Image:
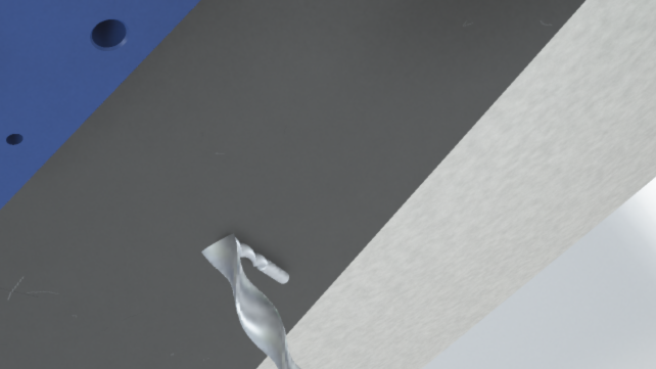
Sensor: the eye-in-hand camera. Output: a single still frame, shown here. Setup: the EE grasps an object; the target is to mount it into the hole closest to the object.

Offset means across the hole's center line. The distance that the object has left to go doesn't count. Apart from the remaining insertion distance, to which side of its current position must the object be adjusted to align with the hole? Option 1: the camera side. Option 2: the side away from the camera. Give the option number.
2

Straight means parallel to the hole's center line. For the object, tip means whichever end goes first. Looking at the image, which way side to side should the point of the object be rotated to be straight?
Right

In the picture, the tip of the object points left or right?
left

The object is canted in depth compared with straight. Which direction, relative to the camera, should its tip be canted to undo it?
Away from the camera
